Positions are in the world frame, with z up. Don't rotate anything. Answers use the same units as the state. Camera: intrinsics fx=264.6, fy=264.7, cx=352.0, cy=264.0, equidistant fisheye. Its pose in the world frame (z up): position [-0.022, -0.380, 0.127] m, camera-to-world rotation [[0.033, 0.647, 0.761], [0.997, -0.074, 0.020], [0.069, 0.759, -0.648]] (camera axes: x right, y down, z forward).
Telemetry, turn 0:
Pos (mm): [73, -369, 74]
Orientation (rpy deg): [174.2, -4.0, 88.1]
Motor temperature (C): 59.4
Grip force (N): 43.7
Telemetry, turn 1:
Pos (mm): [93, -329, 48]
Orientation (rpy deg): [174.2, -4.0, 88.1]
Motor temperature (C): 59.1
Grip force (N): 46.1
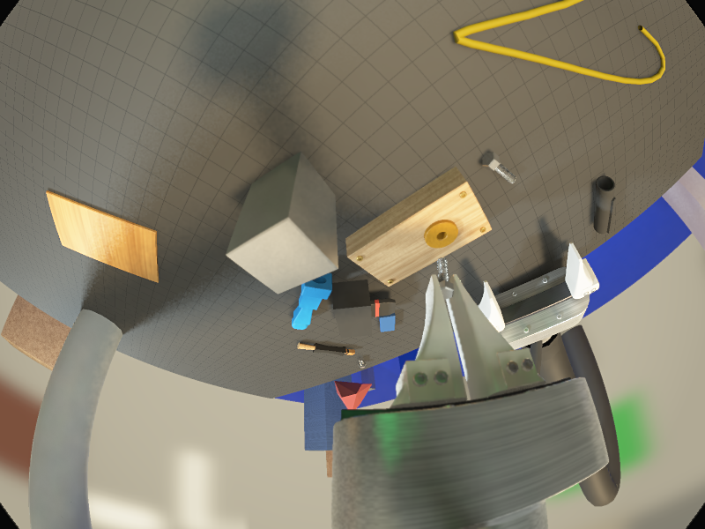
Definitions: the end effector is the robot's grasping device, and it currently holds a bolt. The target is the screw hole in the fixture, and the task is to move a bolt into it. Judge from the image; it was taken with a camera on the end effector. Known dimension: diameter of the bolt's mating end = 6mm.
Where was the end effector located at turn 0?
[73, -369, 74]

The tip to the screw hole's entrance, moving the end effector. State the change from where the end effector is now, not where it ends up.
[-10, 1, -11]
